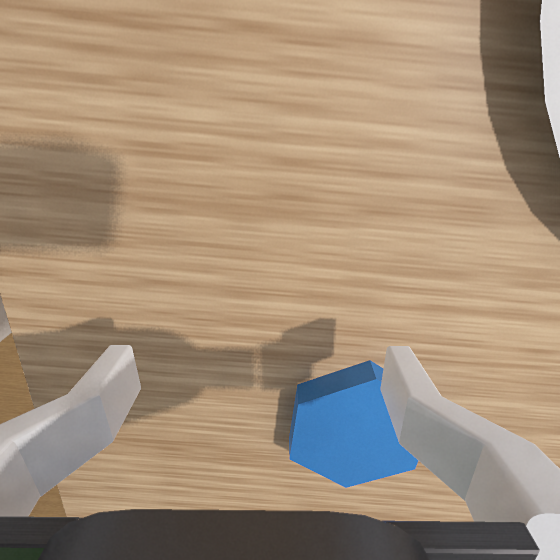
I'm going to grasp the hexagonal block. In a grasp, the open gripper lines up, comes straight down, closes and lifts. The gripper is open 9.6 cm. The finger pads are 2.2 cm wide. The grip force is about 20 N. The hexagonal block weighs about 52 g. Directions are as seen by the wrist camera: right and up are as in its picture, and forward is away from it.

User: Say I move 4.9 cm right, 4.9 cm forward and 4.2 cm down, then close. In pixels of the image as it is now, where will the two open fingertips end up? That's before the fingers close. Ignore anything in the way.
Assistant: [266, 424] and [449, 425]

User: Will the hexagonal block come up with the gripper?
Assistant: Yes.
